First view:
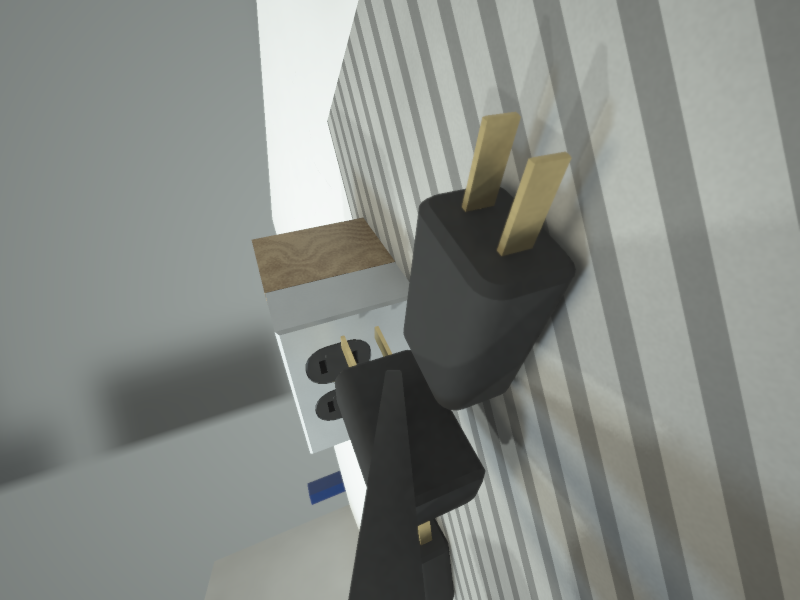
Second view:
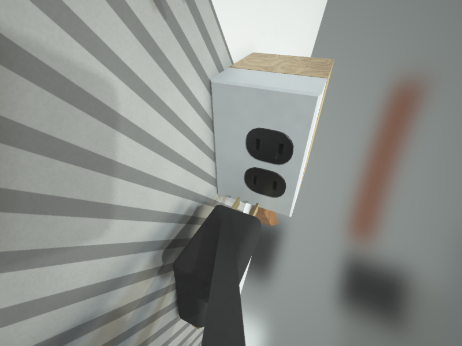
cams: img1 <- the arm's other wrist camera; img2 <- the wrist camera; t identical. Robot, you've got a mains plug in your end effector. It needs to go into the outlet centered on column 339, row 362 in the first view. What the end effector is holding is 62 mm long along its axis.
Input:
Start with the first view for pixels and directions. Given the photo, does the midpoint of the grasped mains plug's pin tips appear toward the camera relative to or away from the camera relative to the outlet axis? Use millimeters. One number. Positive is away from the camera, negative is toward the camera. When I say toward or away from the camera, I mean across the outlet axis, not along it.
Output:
-14.4
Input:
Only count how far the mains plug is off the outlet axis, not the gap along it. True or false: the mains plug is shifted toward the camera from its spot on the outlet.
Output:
True
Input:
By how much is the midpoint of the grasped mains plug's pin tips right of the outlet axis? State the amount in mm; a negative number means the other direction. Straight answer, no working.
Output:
10.7
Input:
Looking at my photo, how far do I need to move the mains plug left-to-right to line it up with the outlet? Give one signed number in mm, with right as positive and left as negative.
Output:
-10.7 mm
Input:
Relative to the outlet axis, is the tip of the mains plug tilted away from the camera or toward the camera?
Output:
Toward
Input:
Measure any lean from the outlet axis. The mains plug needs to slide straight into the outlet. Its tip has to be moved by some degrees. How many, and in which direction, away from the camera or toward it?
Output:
5 degrees, away from the camera.
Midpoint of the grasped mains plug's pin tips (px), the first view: (359, 336)
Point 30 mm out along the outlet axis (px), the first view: (364, 424)
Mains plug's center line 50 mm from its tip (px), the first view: (417, 464)
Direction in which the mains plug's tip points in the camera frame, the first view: [-0.39, -0.66, 0.64]
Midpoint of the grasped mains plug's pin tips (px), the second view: (248, 203)
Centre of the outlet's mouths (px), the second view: (264, 183)
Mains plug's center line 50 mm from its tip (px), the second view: (212, 266)
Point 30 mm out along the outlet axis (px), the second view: (246, 218)
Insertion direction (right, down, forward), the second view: [0.40, -0.58, 0.71]
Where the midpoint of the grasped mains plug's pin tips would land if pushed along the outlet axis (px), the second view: (250, 198)
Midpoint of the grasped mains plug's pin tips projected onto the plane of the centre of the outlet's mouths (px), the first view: (355, 326)
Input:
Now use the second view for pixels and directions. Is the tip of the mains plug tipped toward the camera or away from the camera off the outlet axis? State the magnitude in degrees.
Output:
Away, 5°
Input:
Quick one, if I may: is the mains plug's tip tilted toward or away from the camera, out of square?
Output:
Away
